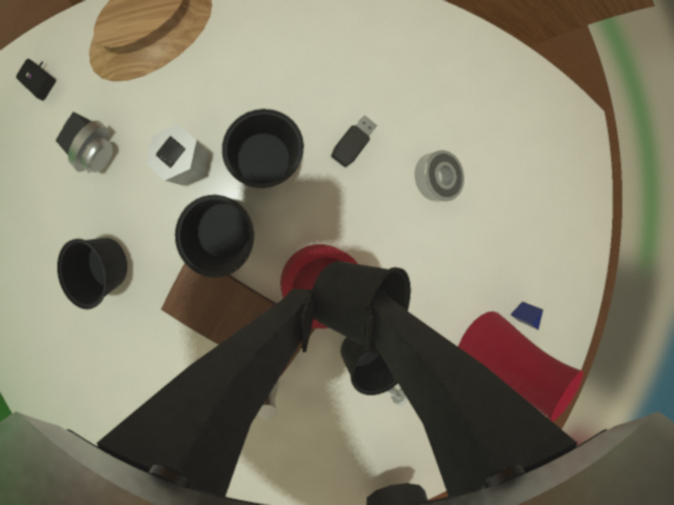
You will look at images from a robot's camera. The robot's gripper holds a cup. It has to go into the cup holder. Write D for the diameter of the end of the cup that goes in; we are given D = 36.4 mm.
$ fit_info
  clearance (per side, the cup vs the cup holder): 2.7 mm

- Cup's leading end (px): [334, 293]
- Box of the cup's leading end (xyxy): [310, 261, 354, 324]
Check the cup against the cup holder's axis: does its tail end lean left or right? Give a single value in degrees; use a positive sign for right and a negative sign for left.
32.8
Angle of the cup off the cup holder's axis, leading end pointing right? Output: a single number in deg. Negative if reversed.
-32.8
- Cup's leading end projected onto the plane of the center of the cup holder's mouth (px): [325, 283]
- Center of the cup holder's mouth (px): [325, 290]
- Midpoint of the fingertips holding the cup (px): [336, 303]
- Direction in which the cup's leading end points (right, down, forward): [-0.75, -0.16, 0.64]
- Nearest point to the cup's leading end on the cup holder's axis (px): [333, 300]
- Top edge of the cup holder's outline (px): [324, 257]
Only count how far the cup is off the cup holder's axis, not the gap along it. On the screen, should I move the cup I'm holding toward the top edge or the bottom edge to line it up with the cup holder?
bottom
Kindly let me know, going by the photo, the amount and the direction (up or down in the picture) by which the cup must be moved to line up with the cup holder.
Down, 4 mm
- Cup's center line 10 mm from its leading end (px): [348, 298]
